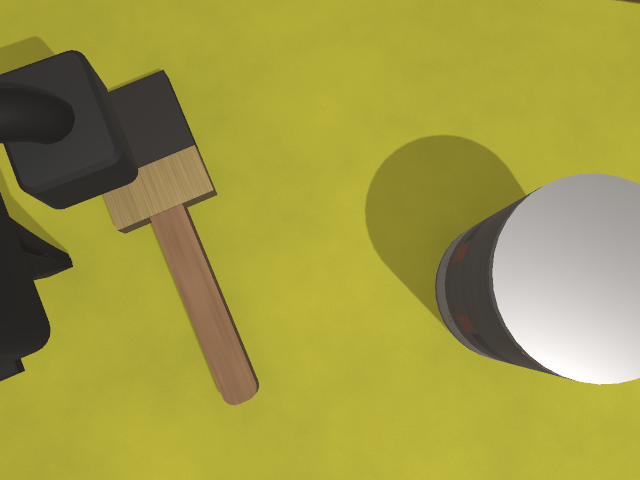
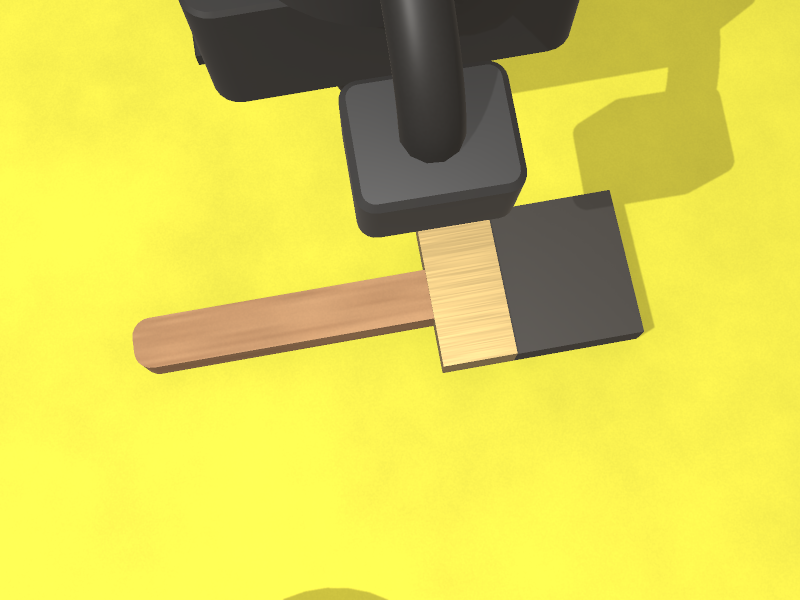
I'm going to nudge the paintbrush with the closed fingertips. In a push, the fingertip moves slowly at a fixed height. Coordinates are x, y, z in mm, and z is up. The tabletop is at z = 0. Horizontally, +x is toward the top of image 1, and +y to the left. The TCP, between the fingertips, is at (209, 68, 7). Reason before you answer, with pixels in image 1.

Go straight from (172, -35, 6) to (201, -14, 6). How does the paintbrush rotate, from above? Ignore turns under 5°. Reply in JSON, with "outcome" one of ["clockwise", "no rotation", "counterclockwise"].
Center of mass: (166, 207)
Path: (258, 336) to (217, 280)
Looking along the push, its line passes 1 mm left of the center of mass.
That leaves almost no lever to turn it.
Answer: {"outcome": "no rotation"}
